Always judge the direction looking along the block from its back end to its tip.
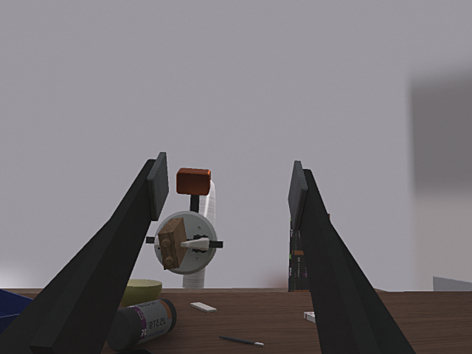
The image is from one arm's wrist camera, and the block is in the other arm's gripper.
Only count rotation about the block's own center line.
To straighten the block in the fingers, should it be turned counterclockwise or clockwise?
Counterclockwise
